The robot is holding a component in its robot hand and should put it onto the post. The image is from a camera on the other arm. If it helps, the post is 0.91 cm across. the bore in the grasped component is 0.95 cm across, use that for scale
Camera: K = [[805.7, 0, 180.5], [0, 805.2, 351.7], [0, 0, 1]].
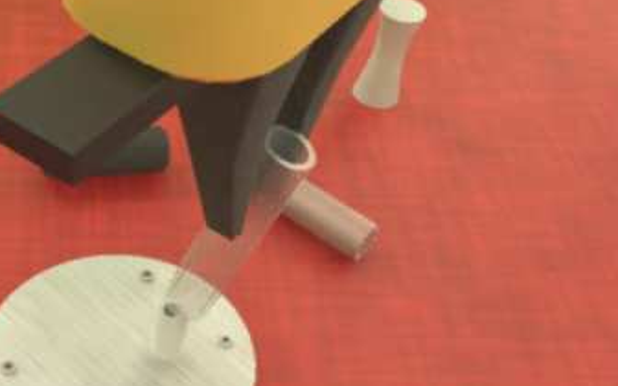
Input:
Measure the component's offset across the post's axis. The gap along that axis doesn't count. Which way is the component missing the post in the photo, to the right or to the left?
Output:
It's missing it to the right.
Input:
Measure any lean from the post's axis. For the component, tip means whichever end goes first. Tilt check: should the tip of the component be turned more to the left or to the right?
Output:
right
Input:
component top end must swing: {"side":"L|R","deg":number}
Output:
{"side":"L","deg":18}
